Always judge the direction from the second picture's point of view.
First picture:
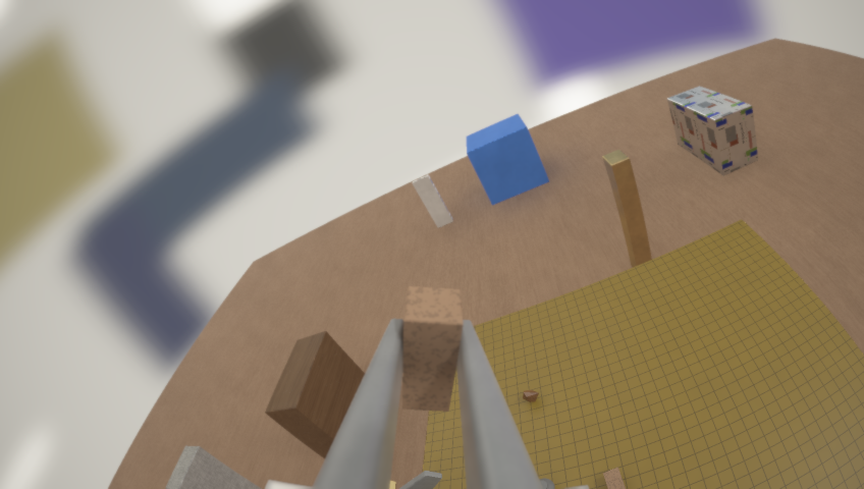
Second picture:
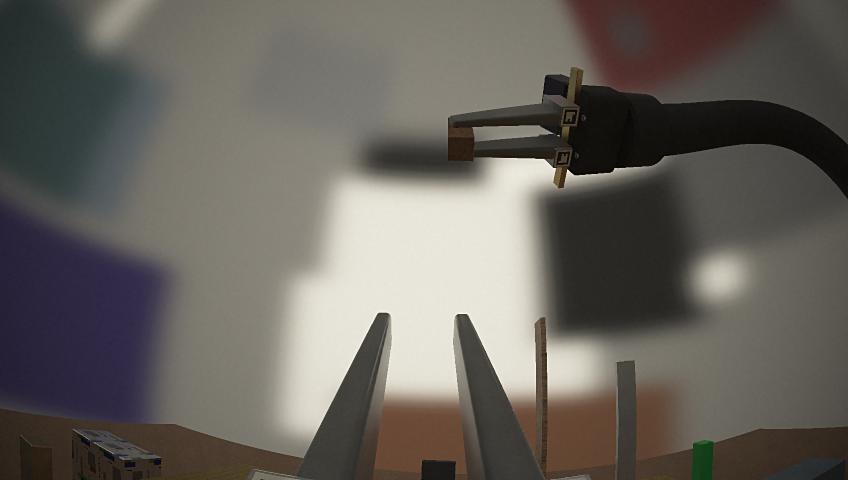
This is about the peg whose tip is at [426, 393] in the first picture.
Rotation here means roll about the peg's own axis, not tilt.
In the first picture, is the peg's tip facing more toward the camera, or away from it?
Away
